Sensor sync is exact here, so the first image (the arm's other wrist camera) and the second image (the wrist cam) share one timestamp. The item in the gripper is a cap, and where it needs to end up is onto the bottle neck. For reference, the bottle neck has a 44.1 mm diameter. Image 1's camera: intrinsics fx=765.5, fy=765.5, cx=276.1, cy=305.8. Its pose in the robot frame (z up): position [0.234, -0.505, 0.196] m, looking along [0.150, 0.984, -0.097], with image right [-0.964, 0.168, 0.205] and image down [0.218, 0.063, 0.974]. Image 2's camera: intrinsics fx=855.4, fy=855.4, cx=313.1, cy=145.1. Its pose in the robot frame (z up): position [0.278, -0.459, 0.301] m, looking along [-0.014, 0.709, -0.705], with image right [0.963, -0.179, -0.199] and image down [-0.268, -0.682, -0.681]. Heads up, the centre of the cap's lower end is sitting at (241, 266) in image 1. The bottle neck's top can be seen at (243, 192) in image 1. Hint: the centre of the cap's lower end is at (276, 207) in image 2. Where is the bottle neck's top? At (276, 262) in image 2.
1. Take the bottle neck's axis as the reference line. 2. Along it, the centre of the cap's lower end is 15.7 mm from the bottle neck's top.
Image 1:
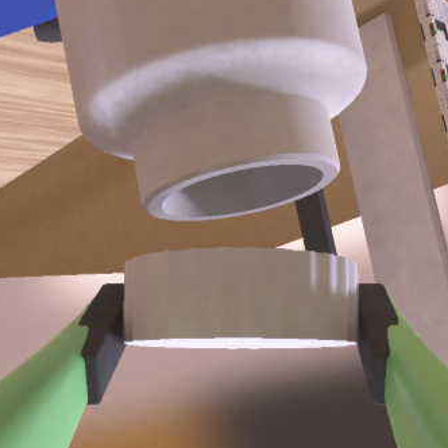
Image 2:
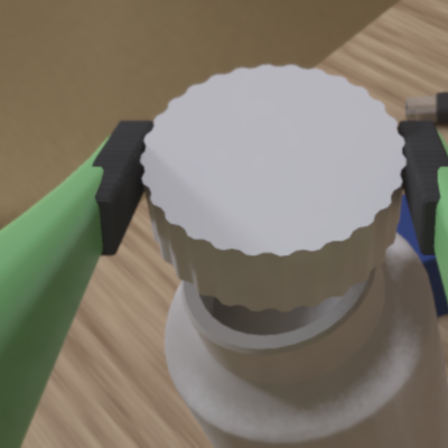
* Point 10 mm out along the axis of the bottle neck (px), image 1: (252, 236)
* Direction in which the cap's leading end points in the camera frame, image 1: [0.00, -1.00, 0.09]
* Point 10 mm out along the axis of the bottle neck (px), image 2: (265, 234)
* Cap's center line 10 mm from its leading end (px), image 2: (274, 174)
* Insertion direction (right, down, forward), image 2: [0.20, 0.68, 0.71]
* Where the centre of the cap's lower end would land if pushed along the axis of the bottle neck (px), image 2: (292, 252)
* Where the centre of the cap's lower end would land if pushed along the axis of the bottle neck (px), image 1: (227, 198)

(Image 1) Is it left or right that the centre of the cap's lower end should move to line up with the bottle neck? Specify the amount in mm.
4 mm right

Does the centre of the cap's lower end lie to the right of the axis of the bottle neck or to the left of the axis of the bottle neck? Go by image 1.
Left

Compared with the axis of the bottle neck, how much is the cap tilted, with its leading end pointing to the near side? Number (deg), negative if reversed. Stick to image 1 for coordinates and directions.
0.4

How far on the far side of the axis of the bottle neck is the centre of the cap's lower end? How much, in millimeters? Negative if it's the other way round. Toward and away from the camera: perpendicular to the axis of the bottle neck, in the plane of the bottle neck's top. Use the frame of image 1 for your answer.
2

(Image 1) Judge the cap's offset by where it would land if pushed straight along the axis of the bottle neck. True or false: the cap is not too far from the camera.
False

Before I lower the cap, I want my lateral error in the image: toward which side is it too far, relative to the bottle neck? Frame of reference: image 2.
The right.

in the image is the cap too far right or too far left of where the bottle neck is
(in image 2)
too far right
